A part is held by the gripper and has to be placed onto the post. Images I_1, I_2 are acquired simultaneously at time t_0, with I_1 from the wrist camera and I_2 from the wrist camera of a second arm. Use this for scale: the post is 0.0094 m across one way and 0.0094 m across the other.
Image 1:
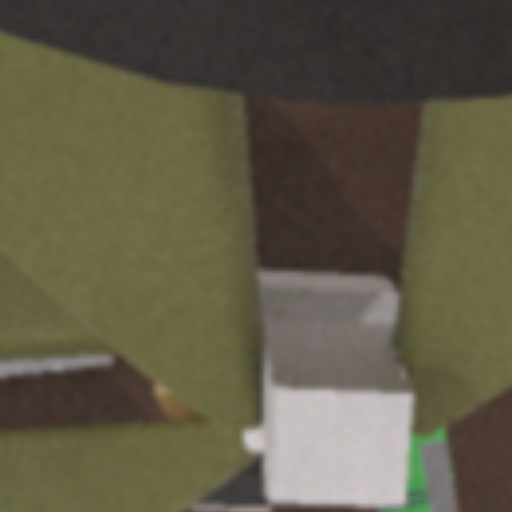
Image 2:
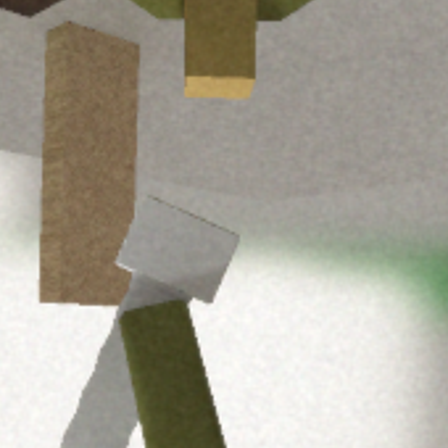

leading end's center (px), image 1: (316, 353)
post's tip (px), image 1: (193, 354)
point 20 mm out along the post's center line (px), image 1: (178, 308)
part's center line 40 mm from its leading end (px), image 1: (340, 447)
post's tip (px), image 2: (218, 88)
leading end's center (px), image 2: (191, 219)
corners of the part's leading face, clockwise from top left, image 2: (144, 192), (242, 236), (232, 243), (145, 205)
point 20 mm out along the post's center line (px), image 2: (217, 231)
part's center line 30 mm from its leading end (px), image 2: (115, 395)
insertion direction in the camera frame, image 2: [0.01, -1.00, -0.01]
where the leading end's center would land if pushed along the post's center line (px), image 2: (191, 115)
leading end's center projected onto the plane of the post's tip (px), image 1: (313, 385)
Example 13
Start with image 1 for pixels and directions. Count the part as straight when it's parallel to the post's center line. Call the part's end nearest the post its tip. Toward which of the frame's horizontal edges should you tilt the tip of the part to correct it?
Toward the bottom edge
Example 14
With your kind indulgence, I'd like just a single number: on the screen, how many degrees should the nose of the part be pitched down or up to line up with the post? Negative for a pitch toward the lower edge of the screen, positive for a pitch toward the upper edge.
-23°
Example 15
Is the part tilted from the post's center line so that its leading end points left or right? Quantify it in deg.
left, 2°
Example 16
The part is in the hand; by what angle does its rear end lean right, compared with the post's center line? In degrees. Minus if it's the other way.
2
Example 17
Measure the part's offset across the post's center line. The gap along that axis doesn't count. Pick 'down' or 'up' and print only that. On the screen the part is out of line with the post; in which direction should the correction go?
up
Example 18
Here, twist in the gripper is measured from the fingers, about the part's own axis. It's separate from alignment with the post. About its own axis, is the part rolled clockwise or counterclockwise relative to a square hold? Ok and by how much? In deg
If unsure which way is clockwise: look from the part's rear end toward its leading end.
clockwise, 1°
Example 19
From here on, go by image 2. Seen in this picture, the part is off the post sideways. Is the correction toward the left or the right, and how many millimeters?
Toward the right, 3.9 mm
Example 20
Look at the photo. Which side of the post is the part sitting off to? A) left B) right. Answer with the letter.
A
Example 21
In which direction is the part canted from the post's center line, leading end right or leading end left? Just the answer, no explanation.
right
